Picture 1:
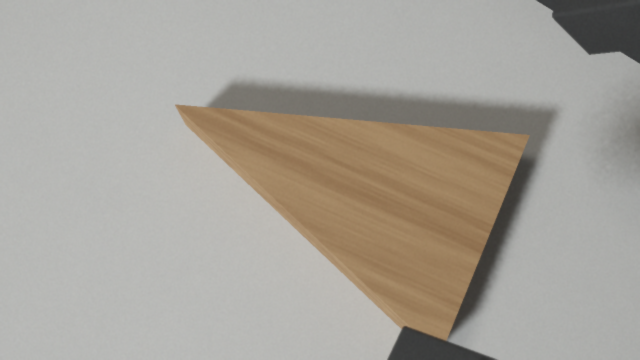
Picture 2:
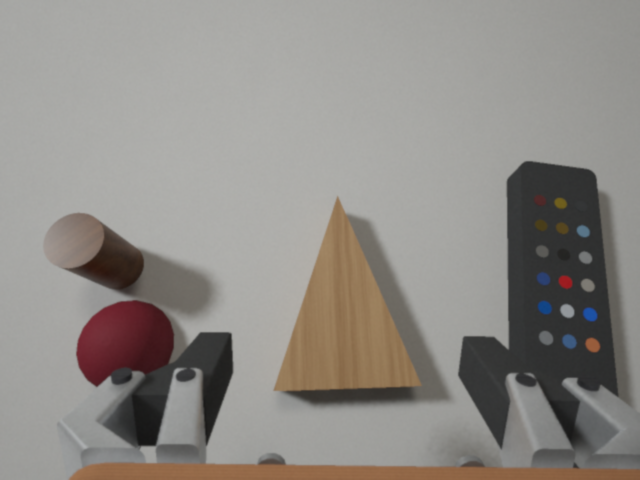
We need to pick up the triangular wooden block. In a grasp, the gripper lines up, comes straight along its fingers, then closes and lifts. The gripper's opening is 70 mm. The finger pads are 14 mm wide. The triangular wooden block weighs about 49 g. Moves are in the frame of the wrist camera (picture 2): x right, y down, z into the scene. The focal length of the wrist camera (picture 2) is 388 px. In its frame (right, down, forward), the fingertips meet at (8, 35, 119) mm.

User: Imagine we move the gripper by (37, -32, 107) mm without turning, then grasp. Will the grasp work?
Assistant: No.
